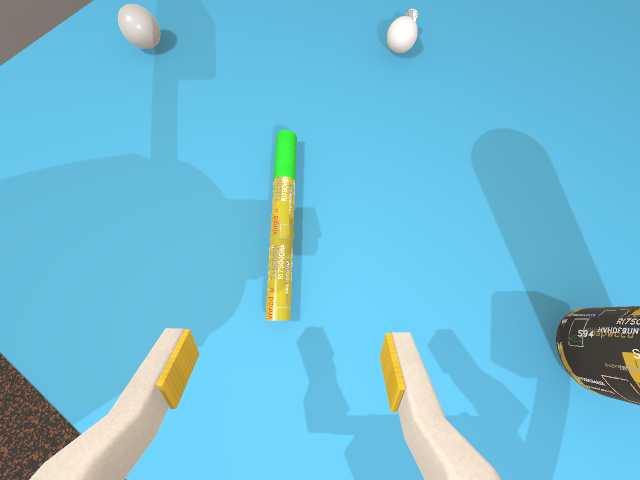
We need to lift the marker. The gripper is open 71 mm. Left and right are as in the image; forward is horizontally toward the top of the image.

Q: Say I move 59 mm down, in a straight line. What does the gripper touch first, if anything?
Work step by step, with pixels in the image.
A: Path of the gripper's tip: [289, 343] to [298, 334]
Height above the table: 79 mm to 20 mm
Nothing is in the way.
Answer: Nothing

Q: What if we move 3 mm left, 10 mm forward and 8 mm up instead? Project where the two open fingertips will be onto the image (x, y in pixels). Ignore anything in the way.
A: [180, 314] and [376, 318]

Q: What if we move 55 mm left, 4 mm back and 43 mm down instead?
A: [126, 343] and [260, 346]

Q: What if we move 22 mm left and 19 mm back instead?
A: [125, 397] and [323, 401]

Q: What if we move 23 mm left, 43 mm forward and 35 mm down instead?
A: [191, 253] and [320, 256]
